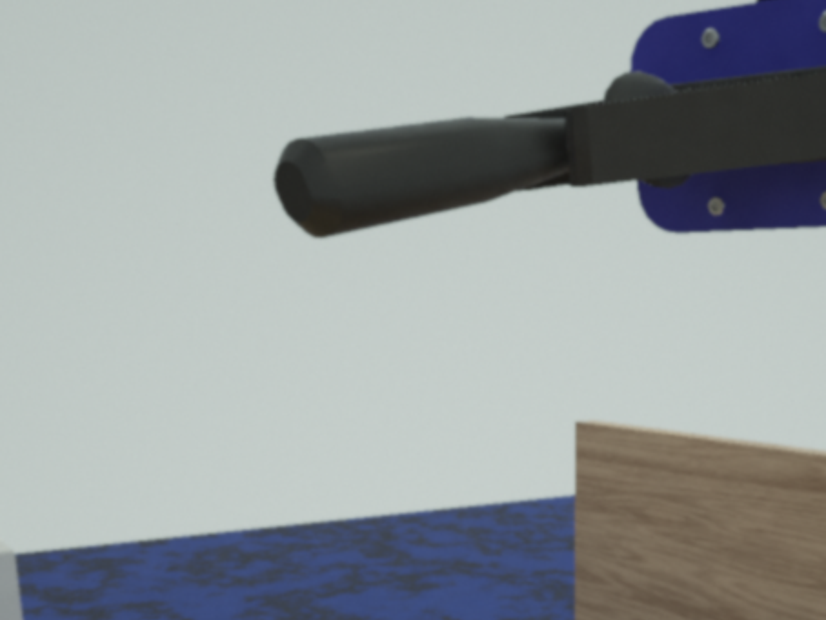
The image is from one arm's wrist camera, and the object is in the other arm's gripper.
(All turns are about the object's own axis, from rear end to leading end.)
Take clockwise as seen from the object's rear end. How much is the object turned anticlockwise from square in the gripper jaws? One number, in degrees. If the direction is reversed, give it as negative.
-20.0
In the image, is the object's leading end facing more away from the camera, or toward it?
toward
